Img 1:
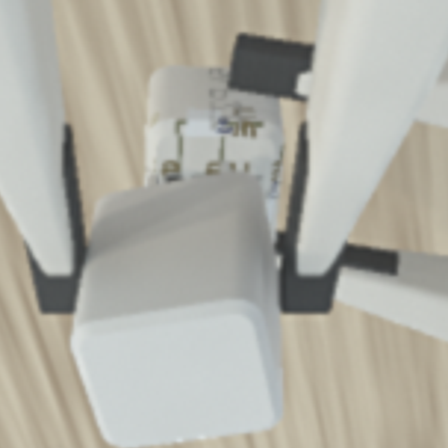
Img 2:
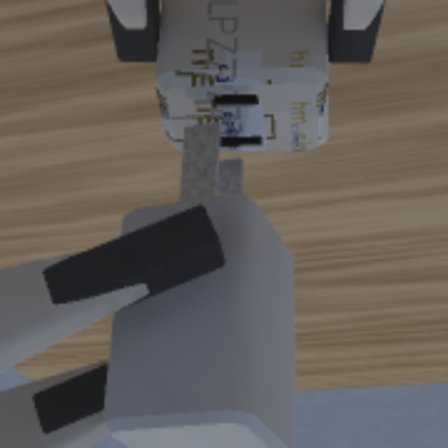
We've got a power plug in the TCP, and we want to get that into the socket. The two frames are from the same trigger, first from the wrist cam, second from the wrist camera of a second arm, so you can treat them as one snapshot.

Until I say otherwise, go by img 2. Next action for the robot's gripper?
Swing the power plug's rear end 2° to the near side, pivoting on its tip. Twist it 15° clockwise, as seen from its rear end. Shift the power plug 4.1 mm right and 3.8 mm to the near side. Then guide it straight in.
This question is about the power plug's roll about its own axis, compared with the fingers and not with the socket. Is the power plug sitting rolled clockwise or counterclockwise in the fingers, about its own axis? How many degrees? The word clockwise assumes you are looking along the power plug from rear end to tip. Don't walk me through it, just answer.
13° counterclockwise
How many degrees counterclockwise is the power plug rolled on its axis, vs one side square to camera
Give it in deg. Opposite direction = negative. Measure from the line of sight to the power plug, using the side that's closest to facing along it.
21
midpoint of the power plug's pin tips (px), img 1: (192, 182)
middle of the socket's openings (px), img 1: (209, 197)
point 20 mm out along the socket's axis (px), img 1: (211, 261)
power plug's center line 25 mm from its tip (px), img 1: (186, 263)
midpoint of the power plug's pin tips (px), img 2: (214, 143)
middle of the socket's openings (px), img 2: (238, 121)
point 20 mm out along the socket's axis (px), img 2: (235, 218)
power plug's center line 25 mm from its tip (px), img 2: (209, 269)
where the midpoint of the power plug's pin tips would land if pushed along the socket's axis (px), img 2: (215, 132)
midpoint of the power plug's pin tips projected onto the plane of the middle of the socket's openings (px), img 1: (192, 175)
